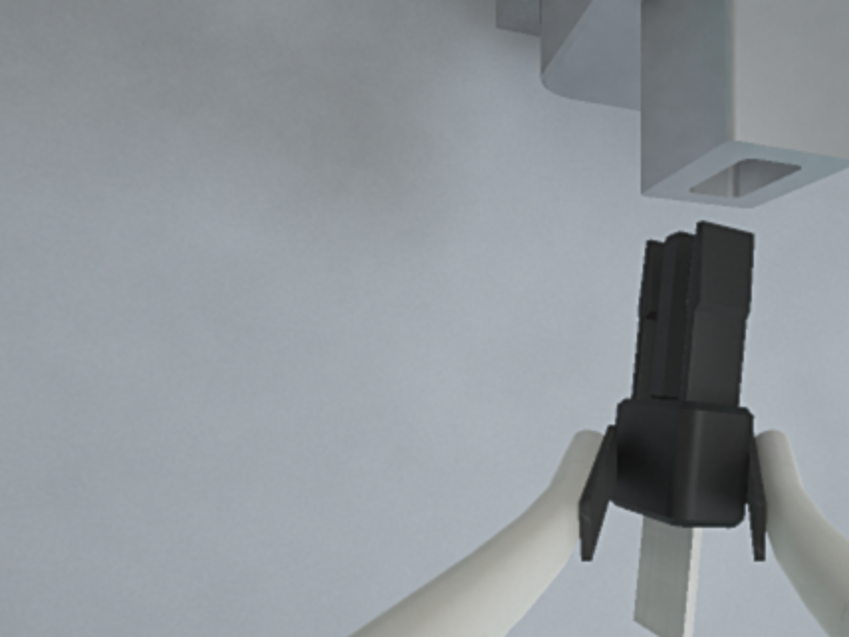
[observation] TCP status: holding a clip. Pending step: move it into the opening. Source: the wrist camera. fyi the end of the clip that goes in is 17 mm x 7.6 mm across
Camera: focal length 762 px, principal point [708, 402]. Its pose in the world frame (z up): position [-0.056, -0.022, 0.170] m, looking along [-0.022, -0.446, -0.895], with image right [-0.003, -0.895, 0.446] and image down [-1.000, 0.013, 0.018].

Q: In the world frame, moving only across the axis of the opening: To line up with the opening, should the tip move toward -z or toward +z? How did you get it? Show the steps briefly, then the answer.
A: Move to the right ≈ 5.7 mm, along [0.00, -0.89, 0.46]
Move further from the camera ≈ 5.8 mm, along [0.00, -0.46, -0.89]
z: 5.7 × 0.46 + 5.8 × -0.89 = -2.5 mm
Answer: -z
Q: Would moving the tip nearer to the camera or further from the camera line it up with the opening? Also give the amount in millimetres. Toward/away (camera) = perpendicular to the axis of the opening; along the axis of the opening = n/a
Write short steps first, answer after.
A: Tip at [698, 237], opening at [741, 180]
Gap along the axis ≈ 8.9 mm
Pushed straight in, it lands at [698, 167]
Its miss has a component of 12.4 px nearer to the camera
Scale that way ≈ 2.14 px/mm
Offset = 12.4 / 2.14 = 5.8 mm
Answer: further, 5.8 mm
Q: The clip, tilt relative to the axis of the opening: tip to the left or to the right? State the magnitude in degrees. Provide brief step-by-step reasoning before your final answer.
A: Tip at [698, 237]
30 mm back along its center line: [675, 472]
If it were straight, that would be at [698, 472]
The difference has a component of 21.8 px to the left
At about 7.84 px/mm, that's 21.8 / 7.84 = 2.8 mm
Its tail end leans asin(2.8 / 30) = 5° that way, so its tip points to the right
Answer: right, 5 deg
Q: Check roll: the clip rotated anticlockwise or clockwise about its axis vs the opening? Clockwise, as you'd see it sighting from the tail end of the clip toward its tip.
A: clockwise
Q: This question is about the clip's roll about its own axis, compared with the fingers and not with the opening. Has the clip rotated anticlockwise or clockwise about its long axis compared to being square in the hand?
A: clockwise
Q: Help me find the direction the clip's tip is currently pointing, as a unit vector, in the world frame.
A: [0.99, -0.11, 0.00]
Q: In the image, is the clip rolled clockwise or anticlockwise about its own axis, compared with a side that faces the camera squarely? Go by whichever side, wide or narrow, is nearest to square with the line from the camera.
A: clockwise
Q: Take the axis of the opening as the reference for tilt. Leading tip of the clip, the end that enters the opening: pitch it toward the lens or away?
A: Toward the lens
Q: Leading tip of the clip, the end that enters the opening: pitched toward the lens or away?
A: Away
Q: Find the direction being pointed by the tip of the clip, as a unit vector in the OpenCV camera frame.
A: [0.09, -1.00, 0.03]
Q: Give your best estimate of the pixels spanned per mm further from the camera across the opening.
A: 2.0
